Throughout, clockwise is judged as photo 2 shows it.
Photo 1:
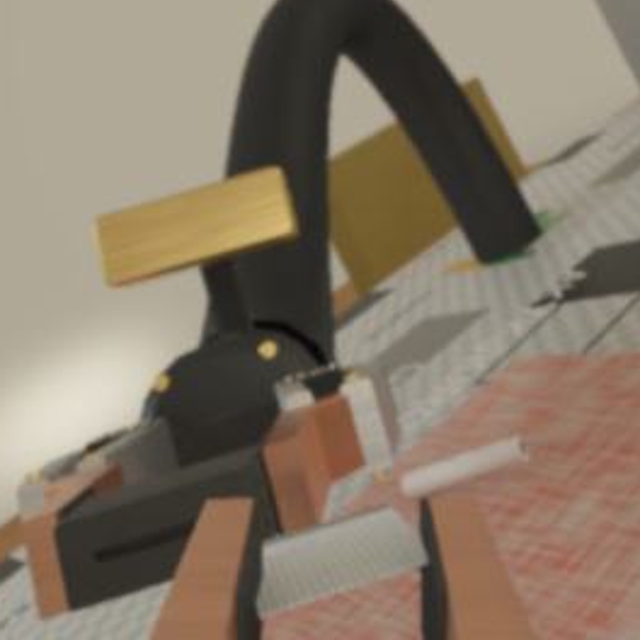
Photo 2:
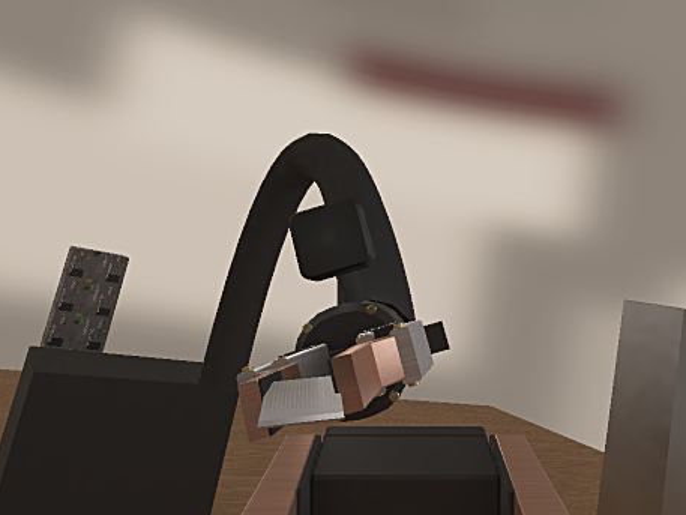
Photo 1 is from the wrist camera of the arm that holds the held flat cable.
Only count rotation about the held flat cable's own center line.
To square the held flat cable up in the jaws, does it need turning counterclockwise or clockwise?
Counterclockwise
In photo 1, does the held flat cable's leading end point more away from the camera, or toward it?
Away
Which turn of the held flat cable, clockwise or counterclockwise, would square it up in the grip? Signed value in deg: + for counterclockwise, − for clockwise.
+13.5
